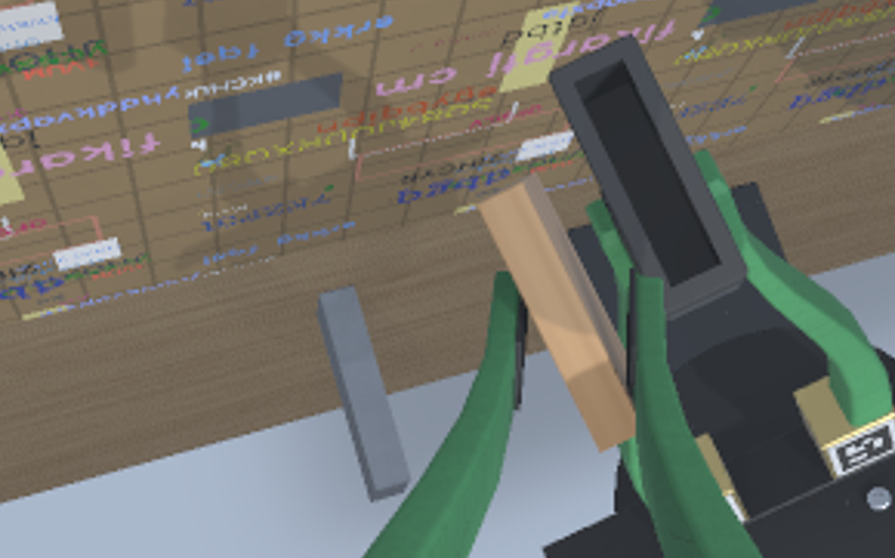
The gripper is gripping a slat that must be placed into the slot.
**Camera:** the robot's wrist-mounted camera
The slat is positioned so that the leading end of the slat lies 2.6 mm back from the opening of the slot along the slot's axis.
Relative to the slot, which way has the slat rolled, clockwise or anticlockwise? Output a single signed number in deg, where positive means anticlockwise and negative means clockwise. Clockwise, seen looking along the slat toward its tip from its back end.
+0.8
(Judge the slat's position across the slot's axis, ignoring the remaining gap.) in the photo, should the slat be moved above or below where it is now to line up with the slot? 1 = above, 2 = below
1
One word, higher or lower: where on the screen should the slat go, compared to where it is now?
higher
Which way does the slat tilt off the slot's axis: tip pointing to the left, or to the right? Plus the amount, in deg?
Left, 4.3°
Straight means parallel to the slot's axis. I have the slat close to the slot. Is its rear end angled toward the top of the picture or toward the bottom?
Bottom
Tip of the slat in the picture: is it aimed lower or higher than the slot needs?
higher
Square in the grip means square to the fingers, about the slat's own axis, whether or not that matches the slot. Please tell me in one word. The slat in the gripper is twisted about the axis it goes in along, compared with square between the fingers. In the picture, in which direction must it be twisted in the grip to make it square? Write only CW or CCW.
CW
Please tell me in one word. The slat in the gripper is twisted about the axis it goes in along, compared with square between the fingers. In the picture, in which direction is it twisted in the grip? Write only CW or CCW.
CCW
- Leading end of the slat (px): [566, 277]
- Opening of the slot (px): [646, 172]
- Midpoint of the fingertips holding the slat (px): [578, 297]
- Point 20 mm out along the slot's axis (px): [641, 153]
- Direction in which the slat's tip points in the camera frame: [0.01, -0.04, 1.00]
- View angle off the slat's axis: 5.5°
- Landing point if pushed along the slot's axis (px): [567, 278]
